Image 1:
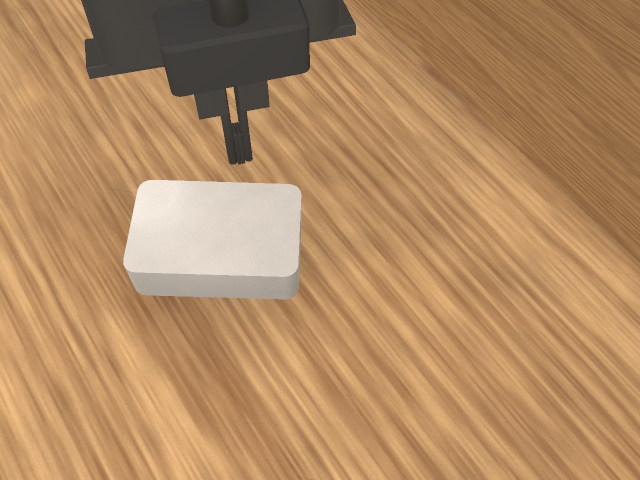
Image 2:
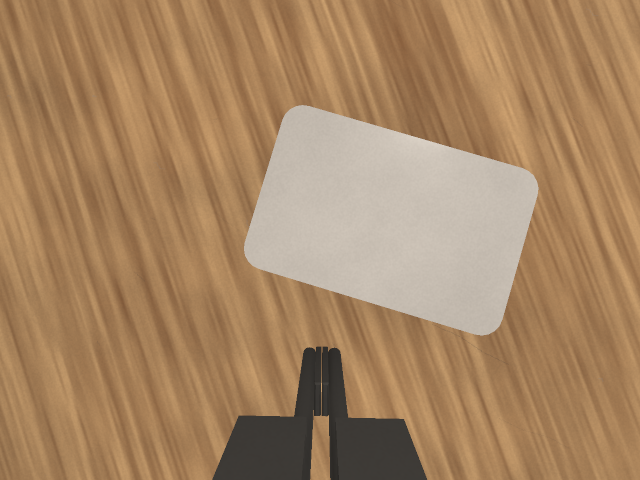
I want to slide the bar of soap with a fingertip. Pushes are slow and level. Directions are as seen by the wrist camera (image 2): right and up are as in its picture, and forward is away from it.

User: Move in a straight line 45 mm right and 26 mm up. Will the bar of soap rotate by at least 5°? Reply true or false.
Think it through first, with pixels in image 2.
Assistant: The push goes from [321, 359] to [451, 284].
In image 2, it goes mostly right.
The center of mass is at [382, 222].
The push's line passes below the center of mass.
Pushing right, below the center of mass, turns it counterclockwise.
Answer: true
